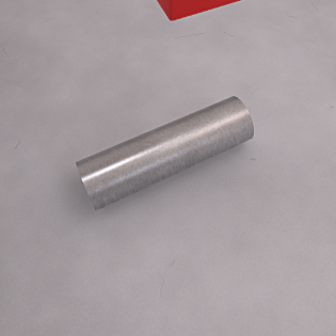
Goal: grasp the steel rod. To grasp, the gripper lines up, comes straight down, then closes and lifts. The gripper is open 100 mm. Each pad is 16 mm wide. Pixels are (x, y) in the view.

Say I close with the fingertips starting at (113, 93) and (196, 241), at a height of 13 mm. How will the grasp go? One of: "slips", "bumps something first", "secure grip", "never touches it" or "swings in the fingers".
secure grip
